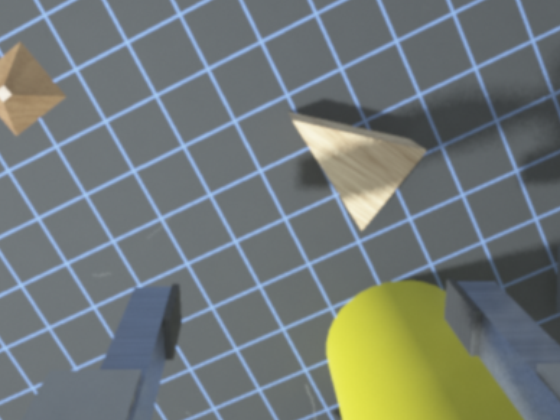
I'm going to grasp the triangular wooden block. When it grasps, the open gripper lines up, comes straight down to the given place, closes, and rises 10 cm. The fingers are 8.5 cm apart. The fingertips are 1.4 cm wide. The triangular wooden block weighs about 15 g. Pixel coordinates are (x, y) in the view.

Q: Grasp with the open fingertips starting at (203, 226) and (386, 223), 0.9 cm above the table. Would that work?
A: No
